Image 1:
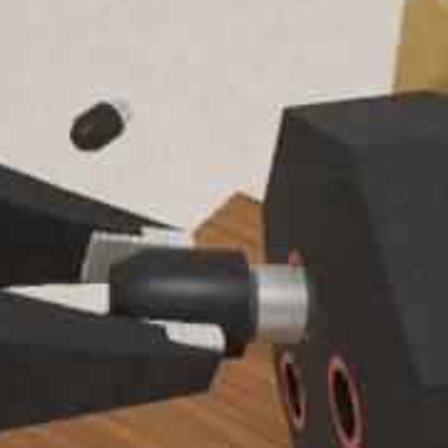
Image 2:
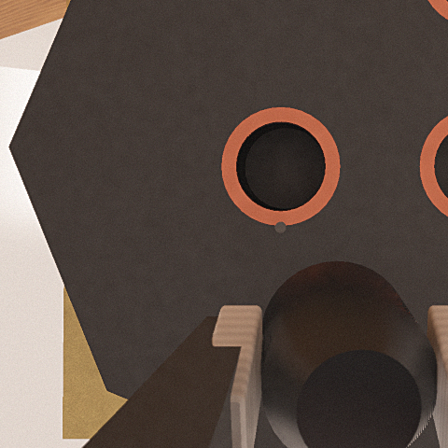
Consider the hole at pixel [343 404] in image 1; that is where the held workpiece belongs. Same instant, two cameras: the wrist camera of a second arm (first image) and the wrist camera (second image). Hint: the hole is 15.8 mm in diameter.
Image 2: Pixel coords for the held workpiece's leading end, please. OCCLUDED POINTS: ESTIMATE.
(326, 305)

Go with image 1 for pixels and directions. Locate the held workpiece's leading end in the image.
(308, 305)

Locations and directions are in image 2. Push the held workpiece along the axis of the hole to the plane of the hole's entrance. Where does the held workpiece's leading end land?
(326, 298)

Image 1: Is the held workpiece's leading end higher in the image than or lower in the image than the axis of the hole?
Higher

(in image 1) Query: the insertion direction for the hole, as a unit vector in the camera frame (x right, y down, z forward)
[0.97, -0.16, 0.17]

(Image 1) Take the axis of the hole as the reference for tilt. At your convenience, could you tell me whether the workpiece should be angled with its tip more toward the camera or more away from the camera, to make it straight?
Toward

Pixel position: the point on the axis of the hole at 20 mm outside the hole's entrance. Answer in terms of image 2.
(272, 162)

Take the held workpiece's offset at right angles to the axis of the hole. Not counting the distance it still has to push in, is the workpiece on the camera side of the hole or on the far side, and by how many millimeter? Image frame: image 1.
On the camera side, 12.2 mm.

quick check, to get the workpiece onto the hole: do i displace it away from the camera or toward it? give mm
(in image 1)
away from the camera, 12.2 mm

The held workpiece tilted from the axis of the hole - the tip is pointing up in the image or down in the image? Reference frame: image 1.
Down

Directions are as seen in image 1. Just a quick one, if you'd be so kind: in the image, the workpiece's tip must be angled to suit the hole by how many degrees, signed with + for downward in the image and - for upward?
-9°

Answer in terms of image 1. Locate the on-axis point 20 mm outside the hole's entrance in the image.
(252, 420)

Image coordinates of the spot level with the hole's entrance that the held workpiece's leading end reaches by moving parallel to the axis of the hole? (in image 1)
(341, 299)

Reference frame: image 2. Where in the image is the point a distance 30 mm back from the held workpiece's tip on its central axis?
(349, 377)

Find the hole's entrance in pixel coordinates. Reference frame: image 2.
(280, 166)

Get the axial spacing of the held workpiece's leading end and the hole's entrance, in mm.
6.9 mm

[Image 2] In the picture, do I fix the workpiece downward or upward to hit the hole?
Fix it upward in the picture.
